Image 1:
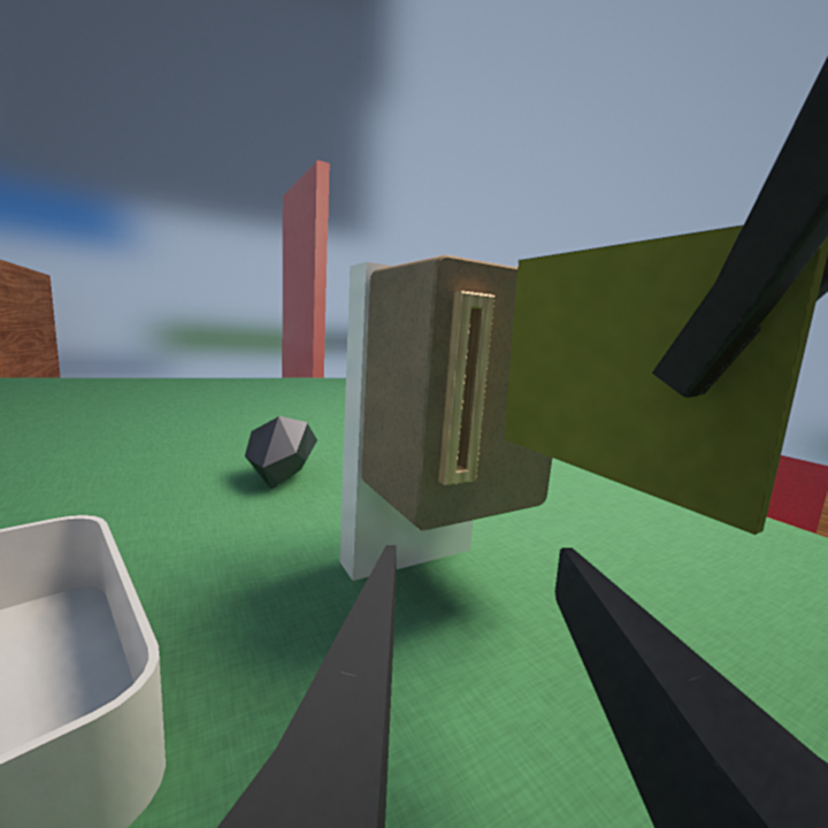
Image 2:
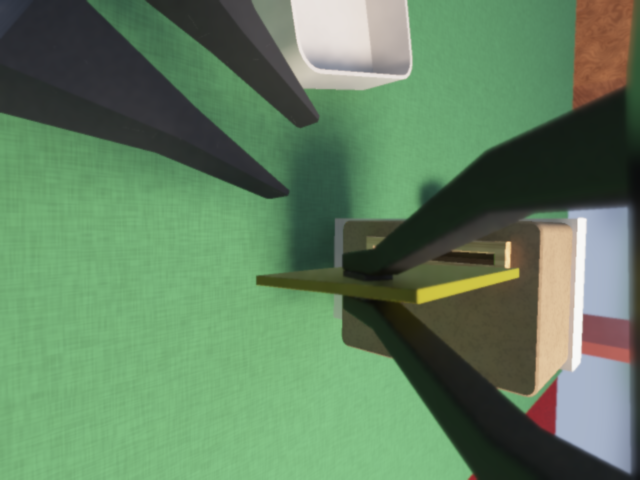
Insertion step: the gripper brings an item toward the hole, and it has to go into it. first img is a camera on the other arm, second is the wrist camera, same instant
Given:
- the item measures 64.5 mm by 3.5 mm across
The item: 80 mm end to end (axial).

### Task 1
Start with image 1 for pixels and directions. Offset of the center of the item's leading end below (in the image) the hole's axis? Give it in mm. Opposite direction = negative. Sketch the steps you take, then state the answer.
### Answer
Leading end at [514, 353], hole at [469, 392]
Gap along the axis ≈ 18.1 mm
Pushed straight in, it lands at [482, 349]
Its miss has a component of 44.2 px toward the top of the picture
Scale that way ≈ 2.5 px/mm
Offset = 44.2 / 2.5 = 17.7 mm
Final answer: -17.7

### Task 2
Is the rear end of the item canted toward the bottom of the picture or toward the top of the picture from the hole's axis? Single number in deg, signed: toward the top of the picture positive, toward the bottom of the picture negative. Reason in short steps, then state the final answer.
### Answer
Leading end at [514, 353]
50 mm back along its center line: [648, 369]
If it were straight, that would be at [648, 369]
The difference has a component of 0.2 px toward the bottom of the picture
At about 3.9 px/mm, that's 0.2 / 3.9 = 0.1 mm
Its rear end leans asin(0.1 / 50) = 0° that way
Final answer: 0

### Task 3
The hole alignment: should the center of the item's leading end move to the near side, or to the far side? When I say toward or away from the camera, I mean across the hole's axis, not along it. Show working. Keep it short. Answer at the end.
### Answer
Image 1: leading end at [514, 353], hole at [469, 392]
Image 2: leading end at [442, 269], hole at [426, 255]
Let g be the gap along the axis, d the offset away from image 1's camera, and s the offset downward in image 1
s ≈ -17.7 mm
In image 1 it looks 11.7 mm out along the axis: 0.63 g + 0.77 d + 0.06 s = 11.7
In image 2 it looks 6.9 mm across the axis (down is positive): 0.96 d - 0.29 s = 6.9
Solving: g = 18.0 mm, d = 1.8 mm
Final answer: Near side

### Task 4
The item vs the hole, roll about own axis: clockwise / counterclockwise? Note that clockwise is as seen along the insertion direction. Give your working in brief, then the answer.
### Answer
Across its leading end, its midline runs from [507, 438] to [521, 260]
Matched to the hole, that would run from [504, 439] to [524, 260]
So it's rolled about 3° counterclockwise
Final answer: Counterclockwise

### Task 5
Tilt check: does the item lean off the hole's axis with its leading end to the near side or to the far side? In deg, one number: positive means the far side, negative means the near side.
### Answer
0

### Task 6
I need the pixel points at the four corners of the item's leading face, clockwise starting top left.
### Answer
[517, 259], [525, 260], [510, 438], [503, 439]

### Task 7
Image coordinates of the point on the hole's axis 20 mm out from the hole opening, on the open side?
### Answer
[503, 401]

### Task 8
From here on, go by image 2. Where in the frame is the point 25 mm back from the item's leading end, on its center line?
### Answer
[414, 273]

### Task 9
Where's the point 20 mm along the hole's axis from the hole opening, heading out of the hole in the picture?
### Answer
[406, 257]

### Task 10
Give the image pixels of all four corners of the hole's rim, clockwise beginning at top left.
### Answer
[373, 246], [493, 253], [493, 265], [373, 256]

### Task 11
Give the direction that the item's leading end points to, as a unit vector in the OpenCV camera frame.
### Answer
[0.68, -0.01, 0.73]

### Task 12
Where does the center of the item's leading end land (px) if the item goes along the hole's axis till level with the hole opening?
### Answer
[459, 266]

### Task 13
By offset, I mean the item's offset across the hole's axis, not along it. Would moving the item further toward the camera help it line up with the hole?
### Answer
No

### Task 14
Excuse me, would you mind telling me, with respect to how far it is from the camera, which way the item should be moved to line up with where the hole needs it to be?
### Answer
Farther from the camera
